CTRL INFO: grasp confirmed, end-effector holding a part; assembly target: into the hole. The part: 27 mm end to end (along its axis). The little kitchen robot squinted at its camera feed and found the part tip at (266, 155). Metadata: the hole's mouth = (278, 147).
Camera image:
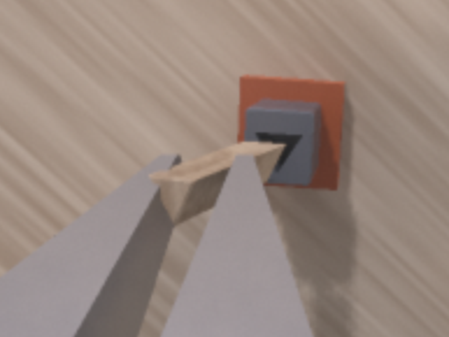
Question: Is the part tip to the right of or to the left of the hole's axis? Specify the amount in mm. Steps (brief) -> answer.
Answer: Tip at (266, 155), hole at (278, 147)
Gap along the axis ≈ 6.2 mm
Pushed straight in, it lands at (272, 148)
Its miss has a component of 5.6 px to the left
Scale that way ≈ 4.85 px/mm
Offset = 5.6 / 4.85 = 1.2 mm
So: Left, 1.2 mm
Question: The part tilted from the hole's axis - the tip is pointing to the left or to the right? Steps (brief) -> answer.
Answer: Tip at (266, 155)
20 mm back along its center line: (200, 182)
If it were straight, that would be at (241, 183)
The difference has a component of 43.4 px to the left
At about 6.09 px/mm, that's 43.4 / 6.09 = 7.1 mm
Its back end leans asin(7.1 / 20) = 21° that way, so its tip points to the right
So: Right
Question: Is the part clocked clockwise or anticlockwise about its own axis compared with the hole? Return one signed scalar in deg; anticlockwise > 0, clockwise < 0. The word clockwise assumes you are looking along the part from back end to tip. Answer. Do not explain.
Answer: 4
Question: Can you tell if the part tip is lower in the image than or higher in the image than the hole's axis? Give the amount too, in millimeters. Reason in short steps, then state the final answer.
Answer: Tip at (266, 155), hole at (278, 147)
Gap along the axis ≈ 6.2 mm
Pushed straight in, it lands at (272, 148)
Its miss has a component of 1.3 px toward the bottom of the picture
Scale that way ≈ 4.73 px/mm
Offset = 1.3 / 4.73 = 0.3 mm
So: Lower, 0.3 mm
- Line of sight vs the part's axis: 35°
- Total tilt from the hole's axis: 21°
